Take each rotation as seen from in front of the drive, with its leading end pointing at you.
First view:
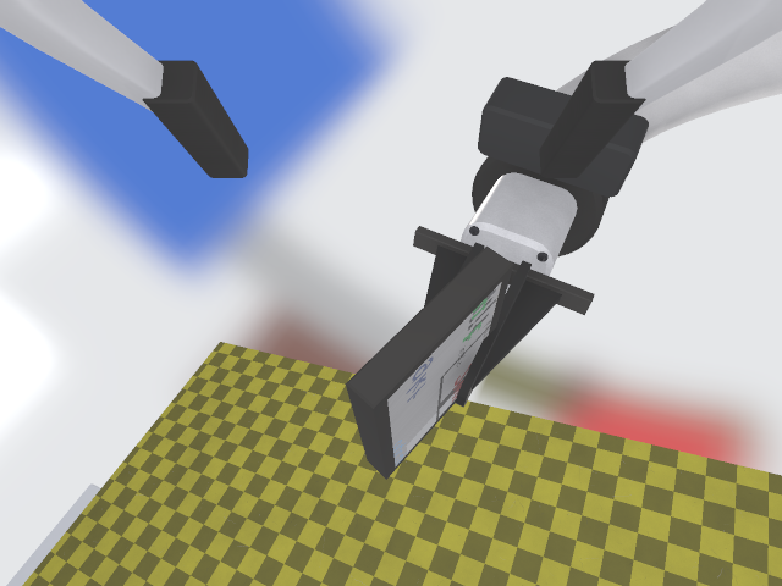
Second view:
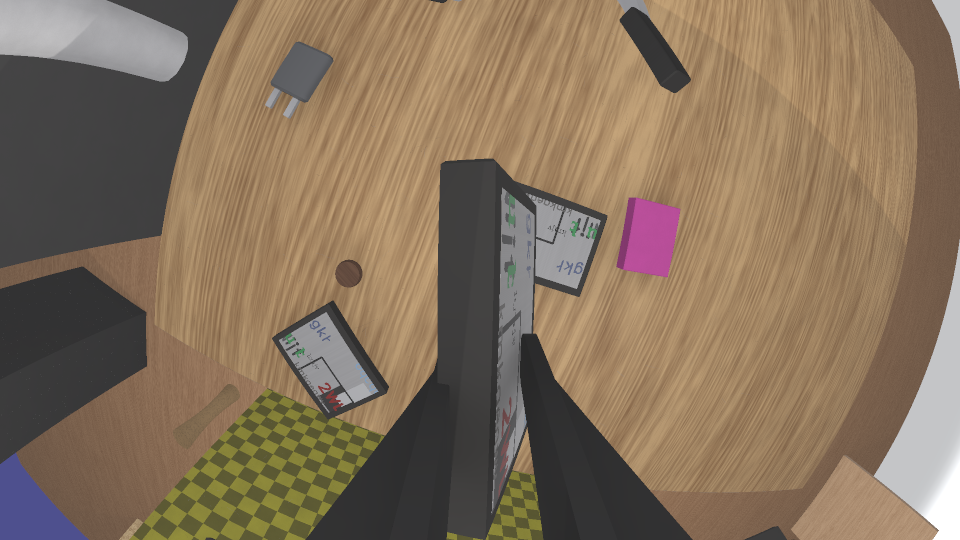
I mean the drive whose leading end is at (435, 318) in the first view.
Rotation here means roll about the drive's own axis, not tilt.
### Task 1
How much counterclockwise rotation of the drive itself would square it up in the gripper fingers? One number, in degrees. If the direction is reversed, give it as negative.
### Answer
16
